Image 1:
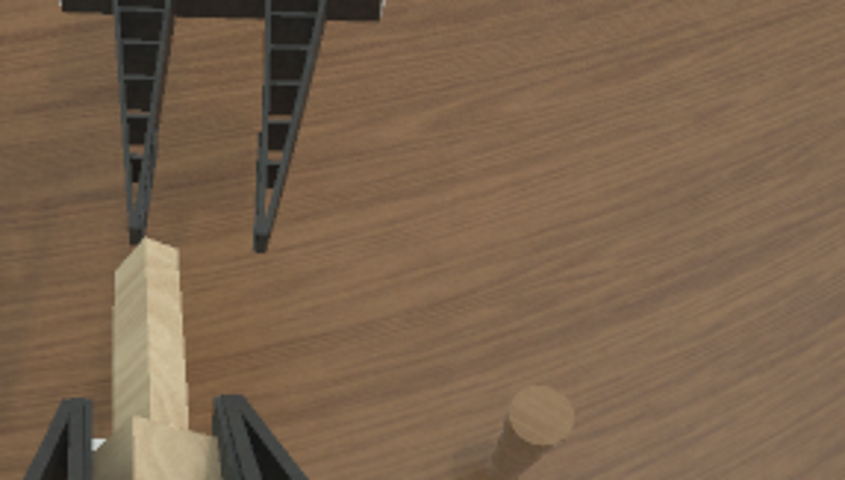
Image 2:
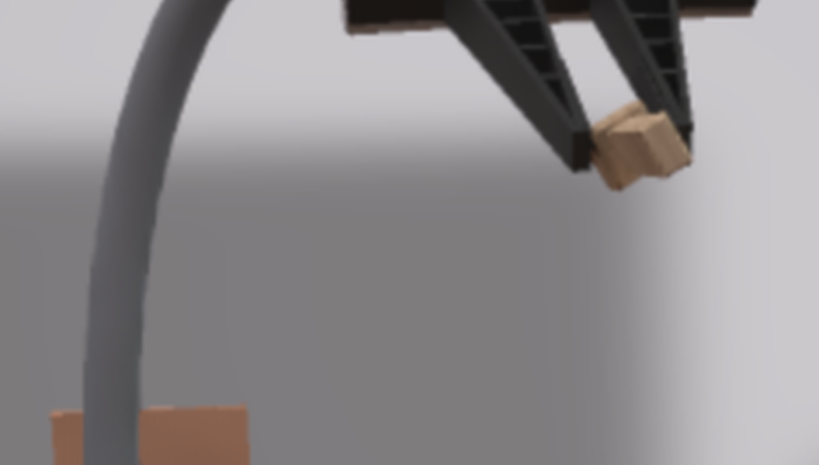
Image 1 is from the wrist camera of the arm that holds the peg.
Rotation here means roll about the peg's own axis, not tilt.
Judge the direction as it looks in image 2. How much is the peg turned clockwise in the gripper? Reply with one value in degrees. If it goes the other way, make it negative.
-29
